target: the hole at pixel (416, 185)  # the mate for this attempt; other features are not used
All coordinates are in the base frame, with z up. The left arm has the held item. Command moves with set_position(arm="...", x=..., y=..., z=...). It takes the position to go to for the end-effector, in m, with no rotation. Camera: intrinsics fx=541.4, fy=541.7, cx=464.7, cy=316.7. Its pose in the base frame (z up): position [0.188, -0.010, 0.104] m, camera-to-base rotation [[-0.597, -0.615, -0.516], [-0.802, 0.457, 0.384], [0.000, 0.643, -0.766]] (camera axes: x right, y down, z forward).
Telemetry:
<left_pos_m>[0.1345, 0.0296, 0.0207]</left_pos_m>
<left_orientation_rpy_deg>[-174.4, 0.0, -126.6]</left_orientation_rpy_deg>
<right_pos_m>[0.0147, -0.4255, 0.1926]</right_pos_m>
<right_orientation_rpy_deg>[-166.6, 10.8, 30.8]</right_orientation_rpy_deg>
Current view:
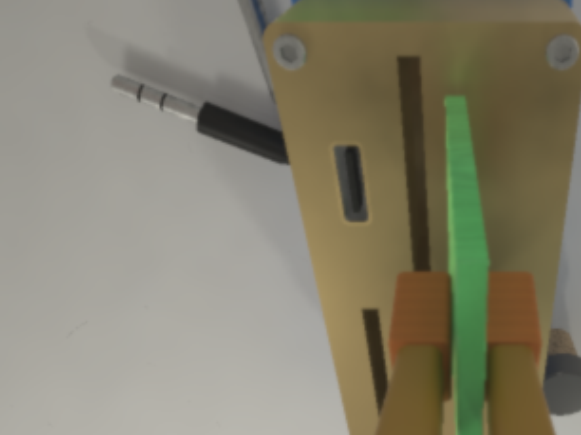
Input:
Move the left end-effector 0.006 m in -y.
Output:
set_position(arm="left", x=0.1345, y=0.0236, z=0.0207)
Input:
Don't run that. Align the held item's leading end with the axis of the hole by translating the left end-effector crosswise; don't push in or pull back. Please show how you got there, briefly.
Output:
Now at [0.1345, 0.0296, 0.0207]
Move by [0.0113, 0.0038, 0.0000]
x: 0.1345 + 0.0113 = 0.1458
y: 0.0296 + 0.0038 = 0.0334
z: 0.0207 + 0.0000 = 0.0207
=> set_position(arm="left", x=0.1458, y=0.0334, z=0.0207)
